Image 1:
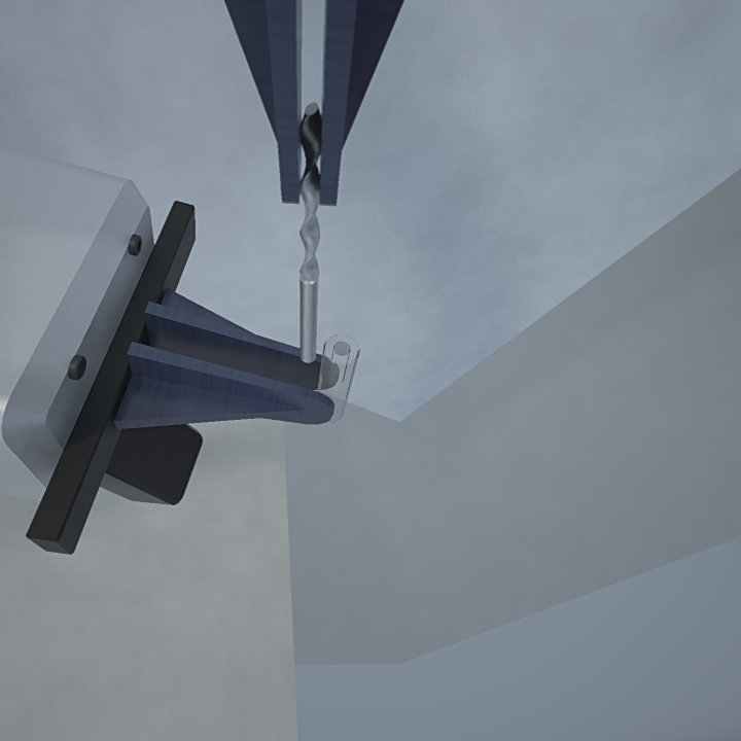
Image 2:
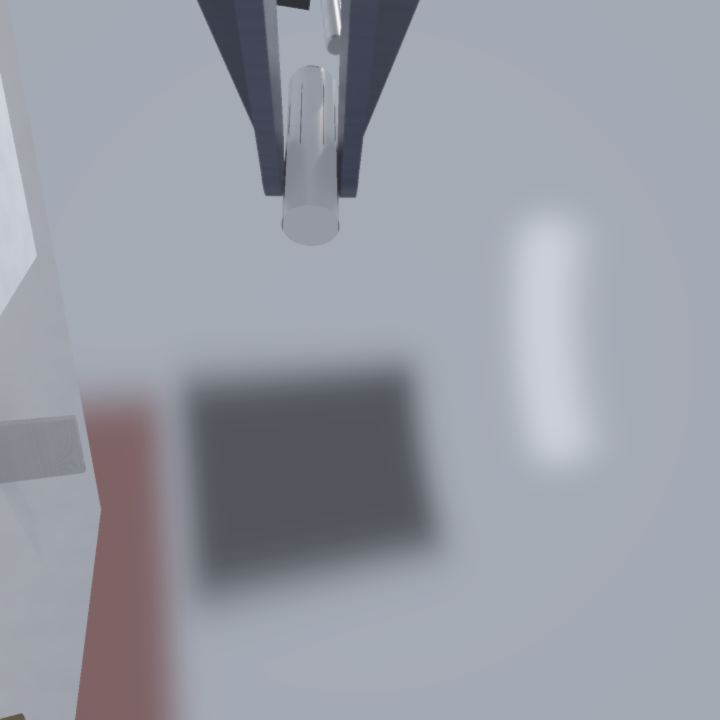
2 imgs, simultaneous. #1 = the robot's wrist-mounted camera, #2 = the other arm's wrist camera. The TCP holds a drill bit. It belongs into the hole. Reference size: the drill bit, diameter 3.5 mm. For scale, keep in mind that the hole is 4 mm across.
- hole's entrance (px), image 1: (341, 348)
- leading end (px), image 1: (308, 357)
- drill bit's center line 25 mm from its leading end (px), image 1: (309, 276)
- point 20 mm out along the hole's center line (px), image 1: (352, 293)
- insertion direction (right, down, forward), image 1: [-0.16, 0.50, 0.85]
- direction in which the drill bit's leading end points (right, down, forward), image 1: [-0.11, 0.57, 0.81]
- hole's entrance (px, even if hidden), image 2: (312, 87)
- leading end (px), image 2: (336, 46)
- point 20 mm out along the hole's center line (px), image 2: (313, 24)
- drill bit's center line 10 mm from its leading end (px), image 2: (331, 9)
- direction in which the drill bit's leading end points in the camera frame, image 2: [0.11, 0.91, -0.41]
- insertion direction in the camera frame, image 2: [0.04, 0.88, -0.47]
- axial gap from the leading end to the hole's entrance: 0.3 mm
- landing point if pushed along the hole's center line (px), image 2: (336, 47)
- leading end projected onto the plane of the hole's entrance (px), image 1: (308, 358)
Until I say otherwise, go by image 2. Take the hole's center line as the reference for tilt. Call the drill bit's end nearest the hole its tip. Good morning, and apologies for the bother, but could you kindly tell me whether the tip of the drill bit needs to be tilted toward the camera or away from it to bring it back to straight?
Toward
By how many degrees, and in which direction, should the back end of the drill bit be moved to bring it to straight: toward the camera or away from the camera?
3°, away from the camera
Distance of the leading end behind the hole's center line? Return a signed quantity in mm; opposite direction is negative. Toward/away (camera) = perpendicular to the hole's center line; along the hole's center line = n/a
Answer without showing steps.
-7.2
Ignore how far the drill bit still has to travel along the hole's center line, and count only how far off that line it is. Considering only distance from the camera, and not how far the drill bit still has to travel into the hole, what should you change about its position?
Move it farther from the camera
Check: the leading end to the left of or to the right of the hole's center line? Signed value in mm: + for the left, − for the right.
-4.1
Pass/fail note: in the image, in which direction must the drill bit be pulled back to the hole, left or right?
Left
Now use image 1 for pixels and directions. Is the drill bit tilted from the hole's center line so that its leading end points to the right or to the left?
right
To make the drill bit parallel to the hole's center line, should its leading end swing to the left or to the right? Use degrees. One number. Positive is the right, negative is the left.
-3
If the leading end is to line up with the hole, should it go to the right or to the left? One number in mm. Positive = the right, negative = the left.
7.3
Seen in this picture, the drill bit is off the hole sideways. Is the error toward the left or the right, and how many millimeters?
Toward the left, 7.3 mm
